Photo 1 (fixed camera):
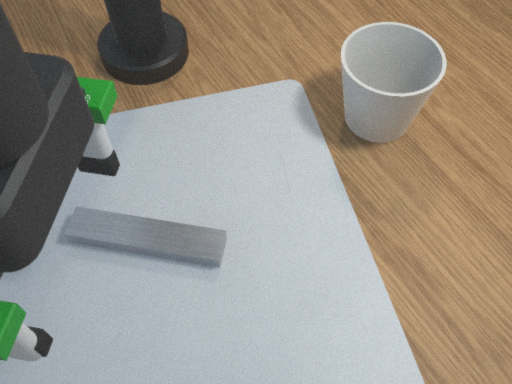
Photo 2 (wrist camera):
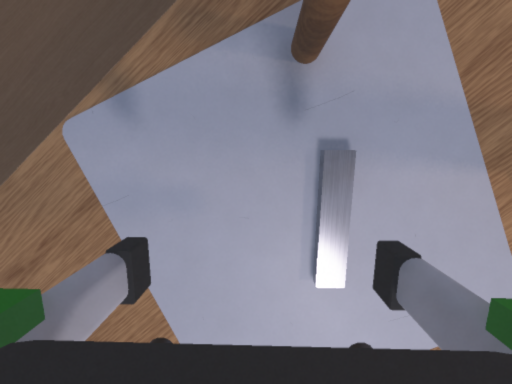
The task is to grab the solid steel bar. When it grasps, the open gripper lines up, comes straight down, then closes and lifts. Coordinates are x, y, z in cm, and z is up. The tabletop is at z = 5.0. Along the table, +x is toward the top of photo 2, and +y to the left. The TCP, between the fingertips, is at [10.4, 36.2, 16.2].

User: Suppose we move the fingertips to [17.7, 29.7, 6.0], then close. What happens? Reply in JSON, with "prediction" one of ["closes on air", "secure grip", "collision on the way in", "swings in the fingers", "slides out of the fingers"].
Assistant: {"prediction": "closes on air"}

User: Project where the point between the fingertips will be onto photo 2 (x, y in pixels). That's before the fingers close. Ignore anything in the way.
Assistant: [337, 126]

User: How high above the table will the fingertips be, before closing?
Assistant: 1.0 cm
